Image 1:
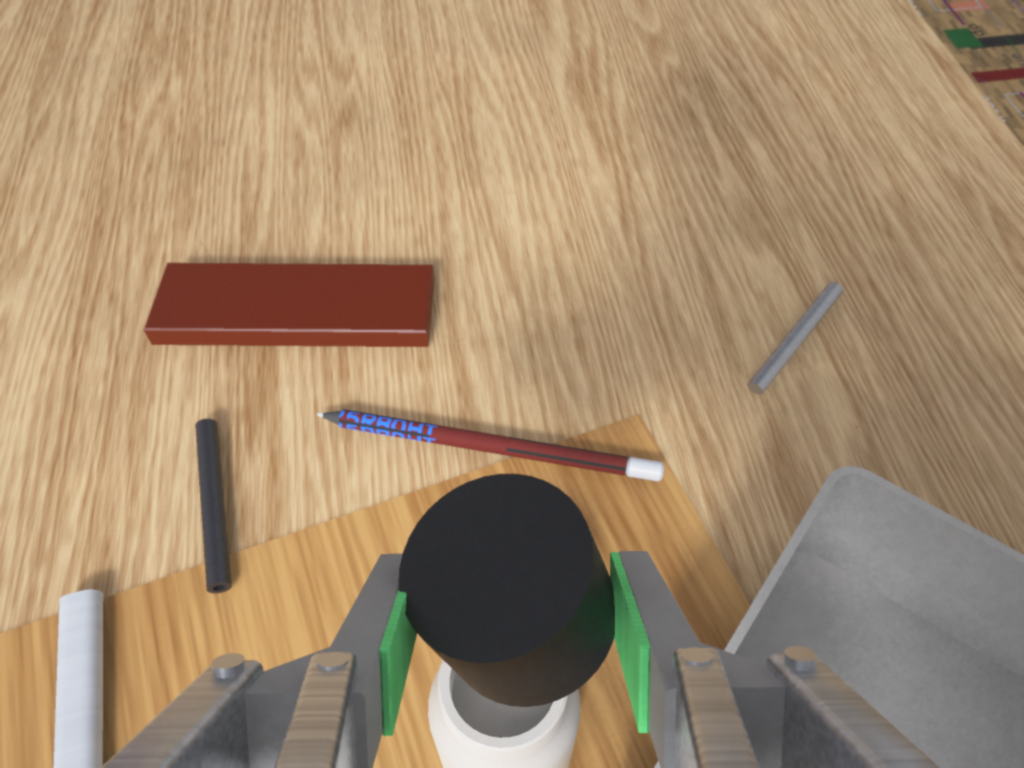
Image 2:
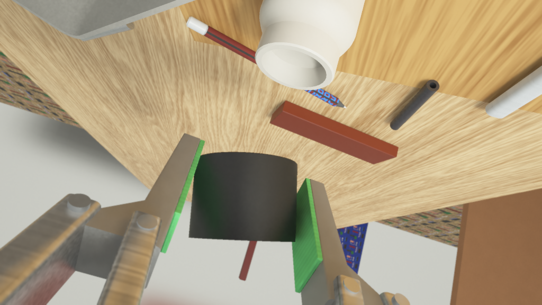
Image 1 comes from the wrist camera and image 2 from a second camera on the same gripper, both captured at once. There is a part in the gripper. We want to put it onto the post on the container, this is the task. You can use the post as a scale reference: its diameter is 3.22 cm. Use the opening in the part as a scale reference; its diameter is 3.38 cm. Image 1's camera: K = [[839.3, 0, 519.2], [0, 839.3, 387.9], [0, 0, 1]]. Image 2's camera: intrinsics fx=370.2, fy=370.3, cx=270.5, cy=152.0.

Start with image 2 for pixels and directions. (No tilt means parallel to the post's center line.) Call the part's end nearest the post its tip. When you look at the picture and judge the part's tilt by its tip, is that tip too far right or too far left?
The tip is too far left.
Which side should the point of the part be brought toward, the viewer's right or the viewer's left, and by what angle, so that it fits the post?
The viewer's right, 14°
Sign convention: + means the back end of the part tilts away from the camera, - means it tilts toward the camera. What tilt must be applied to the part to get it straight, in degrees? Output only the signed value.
-3
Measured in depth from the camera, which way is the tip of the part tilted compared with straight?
Toward the camera
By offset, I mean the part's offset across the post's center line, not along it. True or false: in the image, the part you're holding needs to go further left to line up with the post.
False
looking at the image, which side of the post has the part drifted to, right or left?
left
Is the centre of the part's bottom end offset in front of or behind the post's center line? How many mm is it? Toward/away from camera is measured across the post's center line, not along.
0 mm
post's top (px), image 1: [503, 681]
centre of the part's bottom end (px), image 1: [530, 615]
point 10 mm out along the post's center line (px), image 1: [502, 668]
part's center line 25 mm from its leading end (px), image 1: [496, 566]
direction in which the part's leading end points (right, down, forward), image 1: [0.25, 0.57, 0.78]
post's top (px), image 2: [293, 69]
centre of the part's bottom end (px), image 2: [246, 162]
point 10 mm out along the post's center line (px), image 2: [286, 91]
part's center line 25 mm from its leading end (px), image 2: [242, 233]
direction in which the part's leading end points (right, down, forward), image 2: [0.04, -0.98, 0.22]
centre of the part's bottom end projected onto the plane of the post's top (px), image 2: [278, 64]
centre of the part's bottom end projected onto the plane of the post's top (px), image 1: [528, 677]
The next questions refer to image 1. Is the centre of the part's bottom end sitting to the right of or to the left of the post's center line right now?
right
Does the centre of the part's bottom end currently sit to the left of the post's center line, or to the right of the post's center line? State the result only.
right
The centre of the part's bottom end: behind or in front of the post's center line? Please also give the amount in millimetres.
behind, 1 mm
